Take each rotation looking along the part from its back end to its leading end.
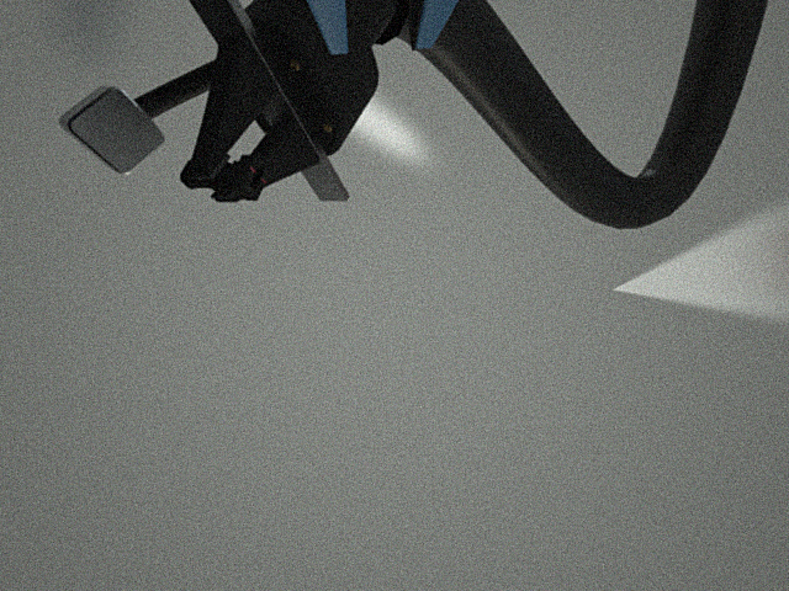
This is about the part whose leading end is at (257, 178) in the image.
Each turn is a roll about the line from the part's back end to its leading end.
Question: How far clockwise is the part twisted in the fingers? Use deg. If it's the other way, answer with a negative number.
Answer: +10
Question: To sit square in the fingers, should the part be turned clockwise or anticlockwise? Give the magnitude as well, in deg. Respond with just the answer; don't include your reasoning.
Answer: Anticlockwise, 10°
